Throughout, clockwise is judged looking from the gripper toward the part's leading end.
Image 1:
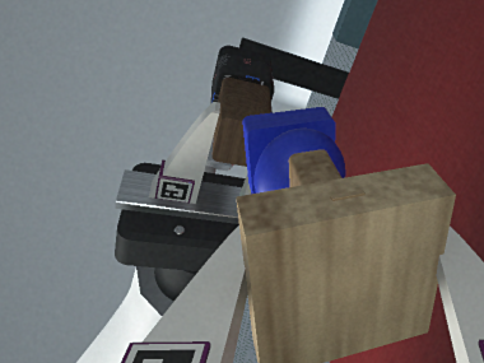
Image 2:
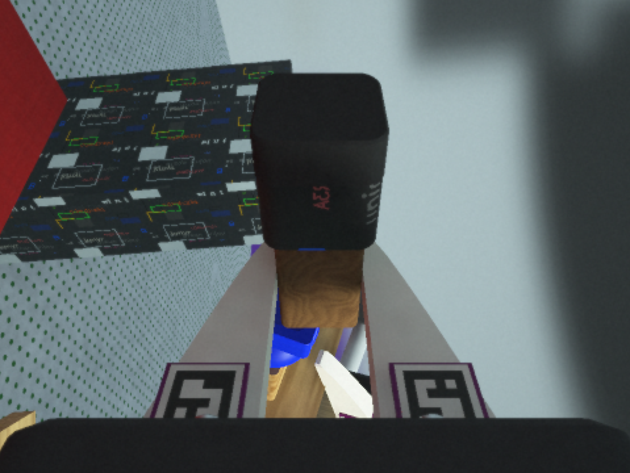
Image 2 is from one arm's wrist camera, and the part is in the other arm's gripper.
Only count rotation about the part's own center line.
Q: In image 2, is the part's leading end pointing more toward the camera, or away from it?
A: toward
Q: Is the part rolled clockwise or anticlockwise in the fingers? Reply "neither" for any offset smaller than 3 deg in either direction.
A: neither
